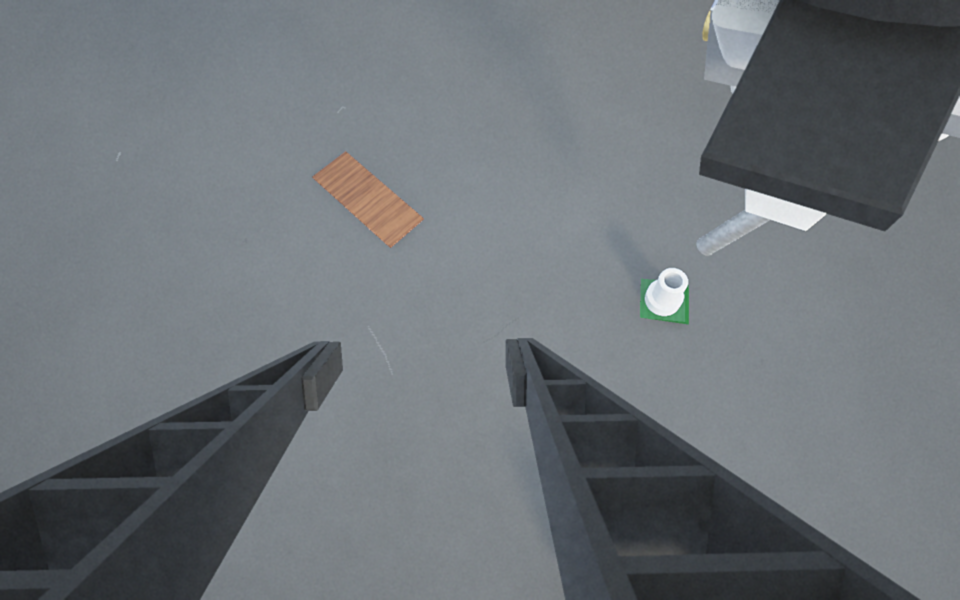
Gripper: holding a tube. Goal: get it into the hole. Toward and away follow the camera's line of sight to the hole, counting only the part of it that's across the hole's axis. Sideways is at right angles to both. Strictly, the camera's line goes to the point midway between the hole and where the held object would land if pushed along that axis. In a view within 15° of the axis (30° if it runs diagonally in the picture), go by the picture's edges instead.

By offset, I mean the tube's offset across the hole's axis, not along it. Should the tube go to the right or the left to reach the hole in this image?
The left
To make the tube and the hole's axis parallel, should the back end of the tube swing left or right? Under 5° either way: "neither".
Left
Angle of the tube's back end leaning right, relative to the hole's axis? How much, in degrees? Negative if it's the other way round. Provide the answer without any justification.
22
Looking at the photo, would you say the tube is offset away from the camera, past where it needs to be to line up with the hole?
Yes
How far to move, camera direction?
3.0 mm toward the camera.
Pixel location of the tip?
(704, 246)
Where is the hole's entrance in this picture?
(673, 280)
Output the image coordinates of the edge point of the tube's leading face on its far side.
(707, 240)
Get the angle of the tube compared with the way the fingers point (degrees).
41°
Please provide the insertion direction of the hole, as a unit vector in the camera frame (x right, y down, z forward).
[0.10, 0.40, 0.91]
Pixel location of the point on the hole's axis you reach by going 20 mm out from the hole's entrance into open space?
(686, 257)
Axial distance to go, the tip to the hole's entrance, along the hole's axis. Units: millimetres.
27.6 mm
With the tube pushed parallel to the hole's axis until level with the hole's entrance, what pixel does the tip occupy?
(685, 278)
